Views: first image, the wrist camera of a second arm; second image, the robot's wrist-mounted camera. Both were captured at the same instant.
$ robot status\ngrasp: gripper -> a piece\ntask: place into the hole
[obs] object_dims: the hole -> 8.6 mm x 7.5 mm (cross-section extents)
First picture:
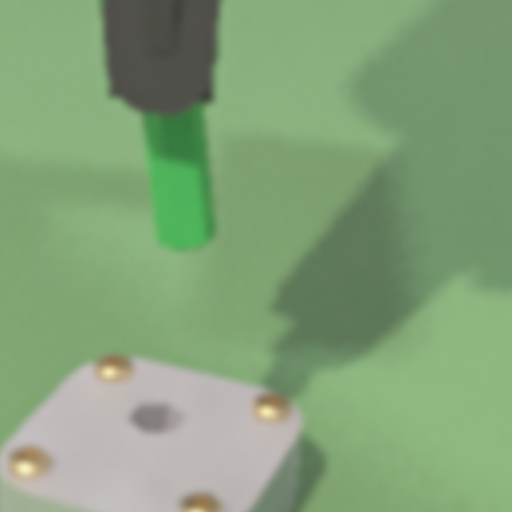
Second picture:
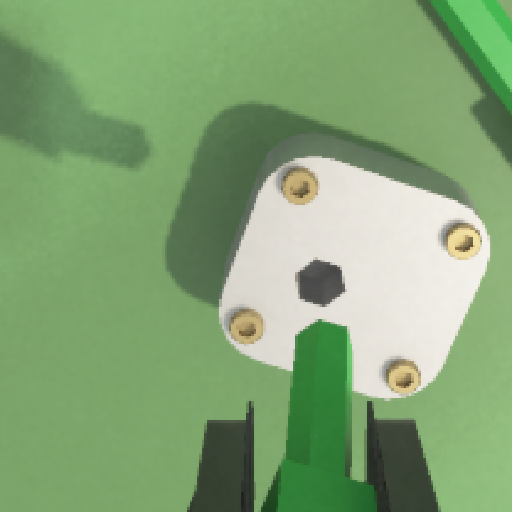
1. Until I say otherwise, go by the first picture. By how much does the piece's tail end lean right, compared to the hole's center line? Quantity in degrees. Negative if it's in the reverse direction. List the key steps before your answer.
Tip at (187, 242)
10 mm back along its center line: (179, 170)
If it were straight, that would be at (190, 172)
The difference has a component of 10.5 px left
At about 7.73 px/mm, that's 10.5 / 7.73 = 1.4 mm
Its tail end leans asin(1.4 / 10) = 8° that way, so its tip points right
Final answer: -8
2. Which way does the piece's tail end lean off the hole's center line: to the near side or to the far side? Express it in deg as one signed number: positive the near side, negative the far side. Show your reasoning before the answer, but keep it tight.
If it were straight, the piece would be seen about 64° from end-on
It's seen about 68° from end-on
Its tail end leans 68 - 64 = 4° to the far side, so its tip points to the near side
Final answer: -4
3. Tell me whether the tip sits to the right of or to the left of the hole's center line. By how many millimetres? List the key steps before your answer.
Tip at (187, 242), hole at (156, 417)
Gap along the axis ≈ 28.0 mm
Pushed straight in, it lands at (181, 418)
Its miss has a component of 24.8 px right
Scale that way ≈ 6.94 px/mm
Offset = 24.8 / 6.94 = 3.6 mm
Final answer: right, 3.6 mm
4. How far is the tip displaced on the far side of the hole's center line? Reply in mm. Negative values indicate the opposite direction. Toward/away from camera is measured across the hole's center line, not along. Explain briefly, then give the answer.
The first picture: tip at (187, 242), hole at (156, 417)
The second picture: tip at (324, 341), hole at (320, 283)
Let g be the gap along the axis, d the offset away from the first picture's camera, and s the offset to the right in the first picture
s ≈ 3.6 mm
In the first picture it looks 23.4 mm out along the axis: 0.84 g + 0.55 d - 0.01 s = 23.4
In the second picture it looks 0.0 mm across the axis (right is positive): -1.0 d + 0.04 s = 0.0
Solving: g = 27.8 mm, d = 0.1 mm
Final answer: +0.1
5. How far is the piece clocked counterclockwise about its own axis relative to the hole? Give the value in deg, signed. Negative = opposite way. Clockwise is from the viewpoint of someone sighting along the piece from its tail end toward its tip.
+1
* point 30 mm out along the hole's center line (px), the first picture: (161, 228)
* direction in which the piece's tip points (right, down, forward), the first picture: [0.10, 0.86, 0.49]
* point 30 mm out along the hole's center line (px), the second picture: (327, 371)
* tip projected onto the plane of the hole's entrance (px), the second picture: (318, 262)
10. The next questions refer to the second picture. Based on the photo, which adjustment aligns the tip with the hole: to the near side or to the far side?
far side
